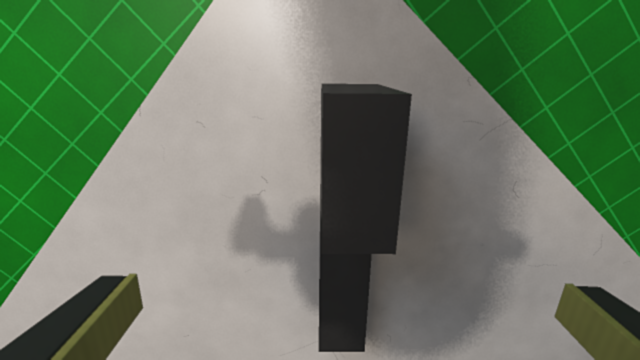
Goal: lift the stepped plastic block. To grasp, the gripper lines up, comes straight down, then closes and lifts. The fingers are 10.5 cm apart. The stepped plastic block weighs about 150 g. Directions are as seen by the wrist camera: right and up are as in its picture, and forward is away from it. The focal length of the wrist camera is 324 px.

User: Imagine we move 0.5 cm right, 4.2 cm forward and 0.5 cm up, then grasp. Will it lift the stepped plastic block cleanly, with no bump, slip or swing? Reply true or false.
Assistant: false

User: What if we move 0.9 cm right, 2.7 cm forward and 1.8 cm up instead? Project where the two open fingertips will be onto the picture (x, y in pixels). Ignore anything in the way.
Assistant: (214, 207) and (527, 215)

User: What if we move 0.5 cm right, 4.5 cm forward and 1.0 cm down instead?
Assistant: (218, 277) and (486, 283)

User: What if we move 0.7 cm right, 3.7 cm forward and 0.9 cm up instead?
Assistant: (217, 230) and (502, 237)

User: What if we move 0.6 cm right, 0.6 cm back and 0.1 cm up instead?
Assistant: (151, 294) and (599, 303)

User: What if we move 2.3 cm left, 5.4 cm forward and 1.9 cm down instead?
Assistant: (156, 291) and (408, 296)

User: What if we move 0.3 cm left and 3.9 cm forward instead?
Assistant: (191, 254) and (473, 261)

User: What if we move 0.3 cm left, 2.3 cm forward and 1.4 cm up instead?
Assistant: (171, 223) and (496, 231)
